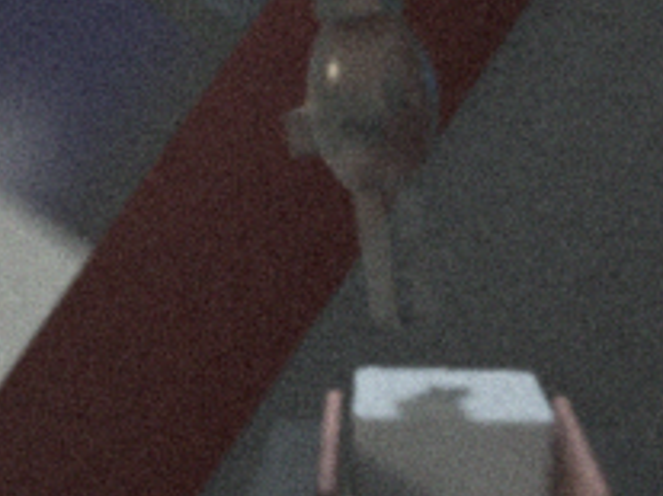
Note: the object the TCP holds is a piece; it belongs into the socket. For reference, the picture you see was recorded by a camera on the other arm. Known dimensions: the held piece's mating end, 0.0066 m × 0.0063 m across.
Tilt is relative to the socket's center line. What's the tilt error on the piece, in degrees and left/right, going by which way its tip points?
10° right
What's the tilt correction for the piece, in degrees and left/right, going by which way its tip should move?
10° left
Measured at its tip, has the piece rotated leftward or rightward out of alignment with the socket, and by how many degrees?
Rightward, 10°
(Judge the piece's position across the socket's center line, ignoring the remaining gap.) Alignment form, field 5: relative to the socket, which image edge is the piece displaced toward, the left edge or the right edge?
Left edge
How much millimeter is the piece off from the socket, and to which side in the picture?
4.6 mm to the left
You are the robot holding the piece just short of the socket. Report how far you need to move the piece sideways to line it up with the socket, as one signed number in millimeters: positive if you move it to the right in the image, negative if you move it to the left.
+4.6 mm
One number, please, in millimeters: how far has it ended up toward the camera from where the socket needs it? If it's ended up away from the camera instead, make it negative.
-3.7 mm
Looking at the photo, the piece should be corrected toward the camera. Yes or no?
Yes
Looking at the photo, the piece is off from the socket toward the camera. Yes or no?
No
